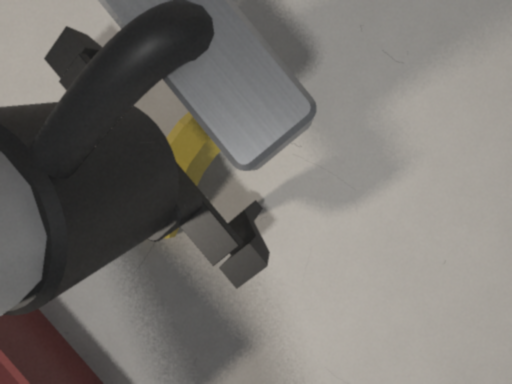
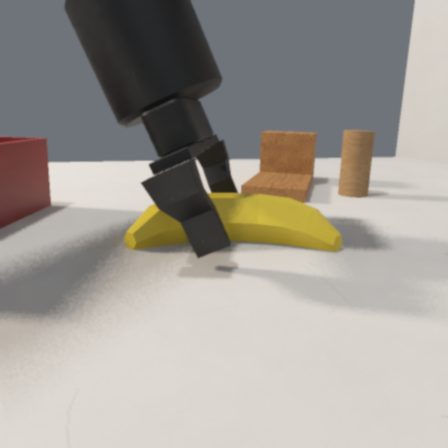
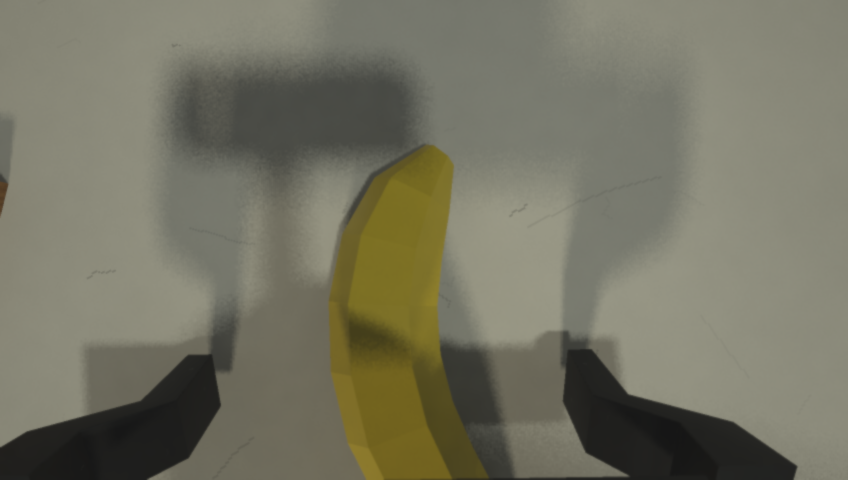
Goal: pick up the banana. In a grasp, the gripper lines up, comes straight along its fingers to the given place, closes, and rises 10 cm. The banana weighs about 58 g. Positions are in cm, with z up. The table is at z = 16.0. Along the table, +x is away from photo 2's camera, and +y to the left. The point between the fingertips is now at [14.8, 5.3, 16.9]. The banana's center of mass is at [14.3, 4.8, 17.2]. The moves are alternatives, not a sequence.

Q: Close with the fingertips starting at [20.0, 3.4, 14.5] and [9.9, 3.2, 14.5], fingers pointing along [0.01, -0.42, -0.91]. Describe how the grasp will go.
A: A finger hits the table on the way in.

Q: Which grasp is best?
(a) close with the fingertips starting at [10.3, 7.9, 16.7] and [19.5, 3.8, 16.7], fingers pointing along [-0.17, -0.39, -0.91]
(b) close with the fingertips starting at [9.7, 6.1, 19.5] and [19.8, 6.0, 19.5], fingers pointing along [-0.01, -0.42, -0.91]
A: (a)

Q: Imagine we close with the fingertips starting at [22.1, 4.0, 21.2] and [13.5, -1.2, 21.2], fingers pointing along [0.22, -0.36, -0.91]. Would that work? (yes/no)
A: no

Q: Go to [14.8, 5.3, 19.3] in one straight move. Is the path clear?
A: Yes.

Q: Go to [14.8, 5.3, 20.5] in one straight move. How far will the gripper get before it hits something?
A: All the way
